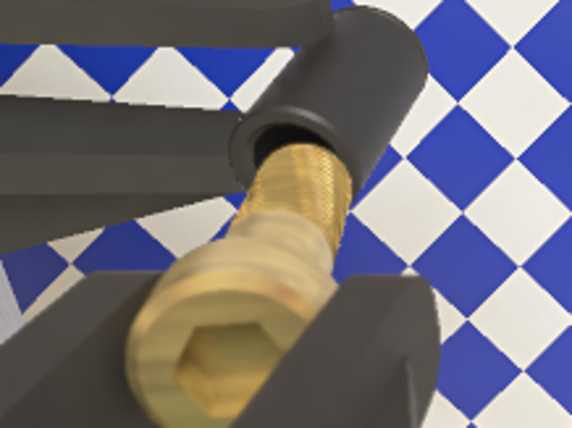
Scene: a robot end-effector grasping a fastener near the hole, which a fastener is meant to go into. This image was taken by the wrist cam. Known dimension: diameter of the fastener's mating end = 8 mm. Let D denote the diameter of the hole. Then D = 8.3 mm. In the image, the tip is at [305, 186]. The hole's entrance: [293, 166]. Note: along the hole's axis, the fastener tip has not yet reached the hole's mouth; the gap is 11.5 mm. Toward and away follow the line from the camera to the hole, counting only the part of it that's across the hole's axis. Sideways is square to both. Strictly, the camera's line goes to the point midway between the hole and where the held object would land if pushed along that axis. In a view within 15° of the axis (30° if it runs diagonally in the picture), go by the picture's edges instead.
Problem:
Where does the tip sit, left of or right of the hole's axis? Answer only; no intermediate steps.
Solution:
Right
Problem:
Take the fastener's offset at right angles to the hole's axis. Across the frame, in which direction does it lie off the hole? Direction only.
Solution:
right
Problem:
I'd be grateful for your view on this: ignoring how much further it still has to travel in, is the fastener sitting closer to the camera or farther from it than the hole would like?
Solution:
closer
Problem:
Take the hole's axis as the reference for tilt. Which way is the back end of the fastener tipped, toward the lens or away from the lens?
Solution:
Toward the lens
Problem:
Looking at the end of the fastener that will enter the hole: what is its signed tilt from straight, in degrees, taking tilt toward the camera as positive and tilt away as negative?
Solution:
-19°
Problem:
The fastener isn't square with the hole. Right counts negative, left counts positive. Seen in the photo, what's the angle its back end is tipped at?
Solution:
-4°
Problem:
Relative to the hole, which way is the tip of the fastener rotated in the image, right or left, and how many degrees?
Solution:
Left, 4 degrees
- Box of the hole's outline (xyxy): [250, 128, 337, 203]
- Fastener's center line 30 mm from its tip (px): [256, 313]
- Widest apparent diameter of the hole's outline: 92 px
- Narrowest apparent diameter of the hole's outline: 69 px
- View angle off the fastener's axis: 18°
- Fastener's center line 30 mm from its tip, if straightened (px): [158, 400]
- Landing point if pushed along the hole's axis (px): [346, 125]
